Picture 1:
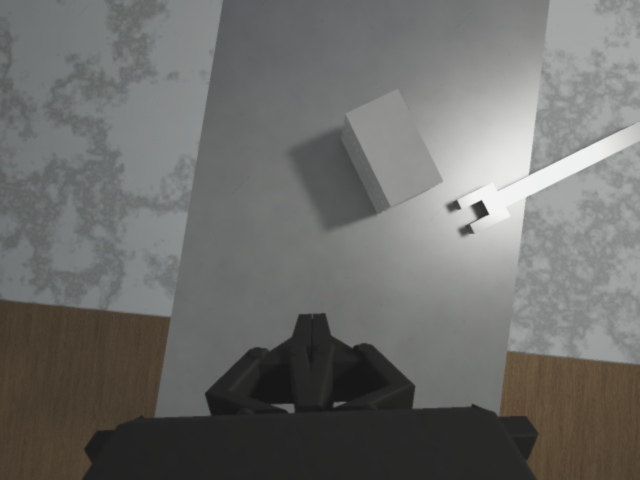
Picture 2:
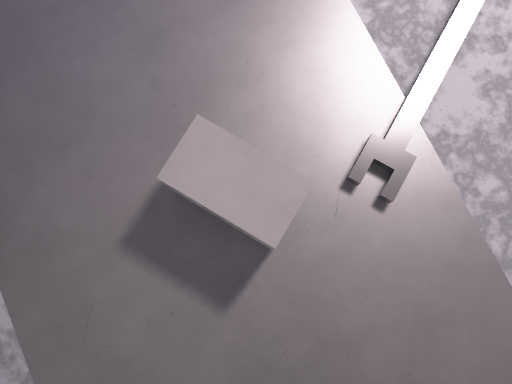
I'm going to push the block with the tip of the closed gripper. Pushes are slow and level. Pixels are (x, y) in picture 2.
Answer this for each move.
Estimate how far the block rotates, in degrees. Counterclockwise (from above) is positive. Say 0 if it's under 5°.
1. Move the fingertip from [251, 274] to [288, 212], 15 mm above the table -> 37
